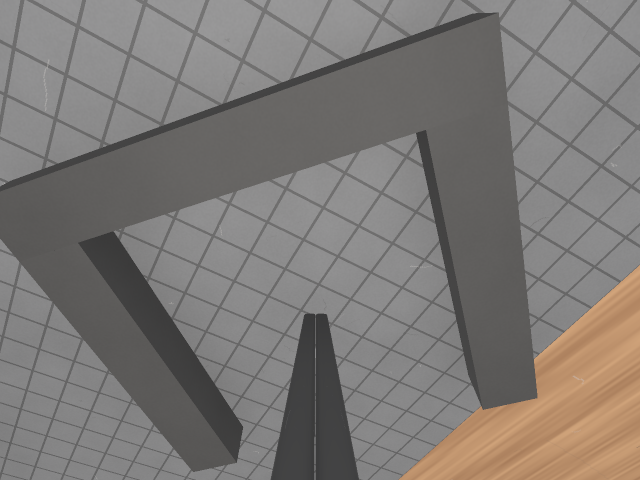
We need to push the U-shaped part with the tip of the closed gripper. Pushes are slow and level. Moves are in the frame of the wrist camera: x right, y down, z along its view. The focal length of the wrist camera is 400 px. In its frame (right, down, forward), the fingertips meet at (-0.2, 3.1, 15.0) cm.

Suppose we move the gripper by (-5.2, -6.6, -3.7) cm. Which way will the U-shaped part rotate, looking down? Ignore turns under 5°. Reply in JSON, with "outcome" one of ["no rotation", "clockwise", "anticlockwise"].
{"outcome": "no rotation"}

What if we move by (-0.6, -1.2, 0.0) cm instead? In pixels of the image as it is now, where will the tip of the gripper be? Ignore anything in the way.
(300, 292)

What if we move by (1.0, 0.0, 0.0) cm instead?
(342, 323)
